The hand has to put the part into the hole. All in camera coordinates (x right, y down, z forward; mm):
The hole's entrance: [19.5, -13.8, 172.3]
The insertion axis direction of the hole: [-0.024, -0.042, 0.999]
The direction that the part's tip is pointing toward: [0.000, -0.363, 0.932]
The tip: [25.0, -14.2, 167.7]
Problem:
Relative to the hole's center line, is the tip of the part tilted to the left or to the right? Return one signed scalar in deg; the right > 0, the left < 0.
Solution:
+1

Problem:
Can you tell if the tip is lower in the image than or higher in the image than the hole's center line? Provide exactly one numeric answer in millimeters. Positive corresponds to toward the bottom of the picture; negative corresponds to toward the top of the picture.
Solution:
-0.6

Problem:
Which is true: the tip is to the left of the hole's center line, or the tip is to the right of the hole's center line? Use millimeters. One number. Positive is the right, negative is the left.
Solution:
+5.4

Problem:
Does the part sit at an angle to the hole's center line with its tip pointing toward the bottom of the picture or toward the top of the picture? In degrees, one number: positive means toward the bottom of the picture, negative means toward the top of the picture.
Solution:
-19
